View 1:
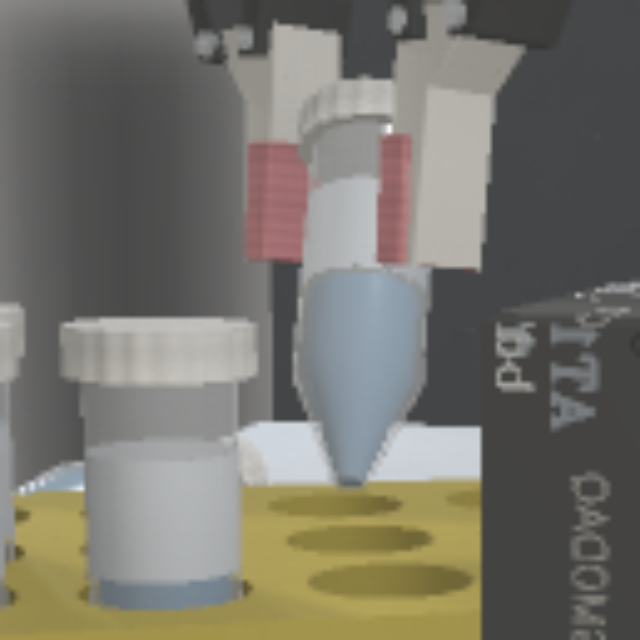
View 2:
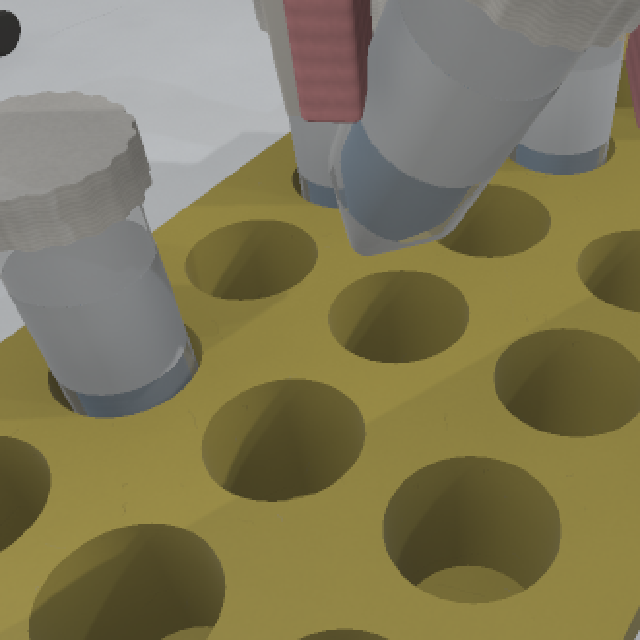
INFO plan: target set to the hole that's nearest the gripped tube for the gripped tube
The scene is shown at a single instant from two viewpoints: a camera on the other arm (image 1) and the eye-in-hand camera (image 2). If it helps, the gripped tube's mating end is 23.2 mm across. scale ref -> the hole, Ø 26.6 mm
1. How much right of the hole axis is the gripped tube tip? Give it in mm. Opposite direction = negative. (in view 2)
-5.1

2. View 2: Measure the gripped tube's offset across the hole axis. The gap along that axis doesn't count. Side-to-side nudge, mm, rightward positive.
5.1 mm

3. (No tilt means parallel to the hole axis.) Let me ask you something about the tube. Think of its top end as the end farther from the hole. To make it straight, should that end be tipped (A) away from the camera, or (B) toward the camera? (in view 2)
A

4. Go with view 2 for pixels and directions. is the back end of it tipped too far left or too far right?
right

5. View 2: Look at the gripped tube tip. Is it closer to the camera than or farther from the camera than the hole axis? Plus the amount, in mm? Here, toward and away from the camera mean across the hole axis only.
7.4 mm farther

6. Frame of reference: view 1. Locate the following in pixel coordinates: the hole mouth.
(360, 539)

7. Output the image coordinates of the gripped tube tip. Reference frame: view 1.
(349, 485)

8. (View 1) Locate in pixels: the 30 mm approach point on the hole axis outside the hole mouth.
(359, 371)

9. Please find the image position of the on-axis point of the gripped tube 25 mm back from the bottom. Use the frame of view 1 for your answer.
(359, 356)

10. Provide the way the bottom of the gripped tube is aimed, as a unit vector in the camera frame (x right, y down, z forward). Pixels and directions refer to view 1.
[-0.01, 0.92, -0.40]

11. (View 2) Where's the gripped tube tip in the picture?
(364, 241)

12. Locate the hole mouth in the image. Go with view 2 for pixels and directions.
(398, 313)

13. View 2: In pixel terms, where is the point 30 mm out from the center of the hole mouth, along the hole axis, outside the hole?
(388, 166)

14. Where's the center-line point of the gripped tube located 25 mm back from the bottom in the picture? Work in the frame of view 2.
(408, 162)

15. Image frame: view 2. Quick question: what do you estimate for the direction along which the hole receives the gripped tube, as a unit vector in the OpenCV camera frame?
[0.01, 0.63, 0.78]

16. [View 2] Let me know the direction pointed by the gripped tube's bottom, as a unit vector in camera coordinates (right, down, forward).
[-0.36, 0.23, 0.90]

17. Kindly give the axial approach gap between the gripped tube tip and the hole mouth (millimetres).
11.2

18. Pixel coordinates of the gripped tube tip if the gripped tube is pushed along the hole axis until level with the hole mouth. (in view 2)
(370, 291)

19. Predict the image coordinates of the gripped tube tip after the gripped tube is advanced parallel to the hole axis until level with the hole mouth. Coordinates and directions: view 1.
(350, 548)

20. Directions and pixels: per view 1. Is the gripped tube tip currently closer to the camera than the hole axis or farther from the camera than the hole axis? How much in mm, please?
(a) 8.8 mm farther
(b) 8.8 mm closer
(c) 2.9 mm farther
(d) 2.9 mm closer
b

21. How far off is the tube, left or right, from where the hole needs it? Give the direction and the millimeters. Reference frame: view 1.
1.8 mm left

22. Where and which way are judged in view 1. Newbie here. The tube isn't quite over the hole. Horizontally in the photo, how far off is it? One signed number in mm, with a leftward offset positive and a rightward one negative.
+1.8 mm
